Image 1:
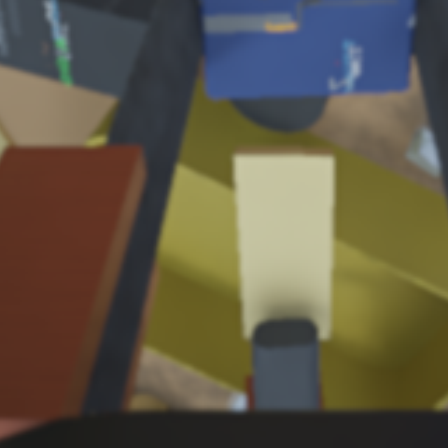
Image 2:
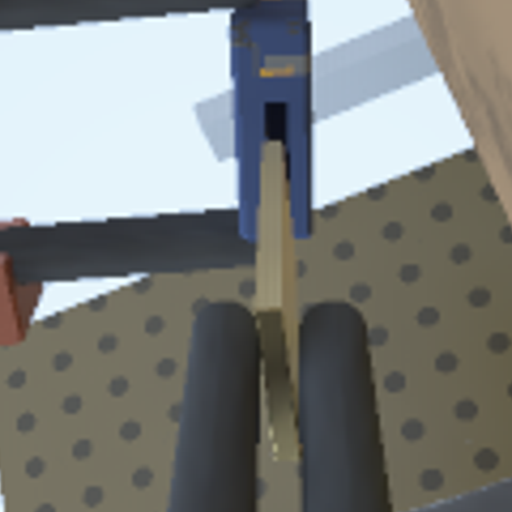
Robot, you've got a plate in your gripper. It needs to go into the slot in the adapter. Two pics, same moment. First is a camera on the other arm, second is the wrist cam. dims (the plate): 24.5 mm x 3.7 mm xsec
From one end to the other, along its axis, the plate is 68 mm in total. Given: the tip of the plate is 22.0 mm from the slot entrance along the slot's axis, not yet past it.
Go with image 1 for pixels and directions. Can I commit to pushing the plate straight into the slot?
No. Roll the plate 5° clockwise, as seen from its tail end. Then push it straight in.
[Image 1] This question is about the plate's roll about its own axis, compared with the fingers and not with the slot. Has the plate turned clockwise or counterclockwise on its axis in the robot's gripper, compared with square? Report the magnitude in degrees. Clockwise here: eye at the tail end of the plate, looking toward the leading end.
6° counterclockwise
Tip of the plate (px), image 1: (284, 151)
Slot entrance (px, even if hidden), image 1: (282, 78)
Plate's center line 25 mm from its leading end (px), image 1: (285, 225)
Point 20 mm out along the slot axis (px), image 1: (283, 146)
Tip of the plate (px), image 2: (279, 203)
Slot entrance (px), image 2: (278, 164)
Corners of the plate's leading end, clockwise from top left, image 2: (262, 142), (282, 140), (296, 262), (277, 264)
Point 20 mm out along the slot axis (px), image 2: (277, 200)
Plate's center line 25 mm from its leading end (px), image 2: (279, 259)
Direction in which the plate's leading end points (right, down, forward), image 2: [0.02, -0.51, 0.86]
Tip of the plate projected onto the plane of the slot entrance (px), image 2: (279, 163)
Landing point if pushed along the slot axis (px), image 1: (282, 77)
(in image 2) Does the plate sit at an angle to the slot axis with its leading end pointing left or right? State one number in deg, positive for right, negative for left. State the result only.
0
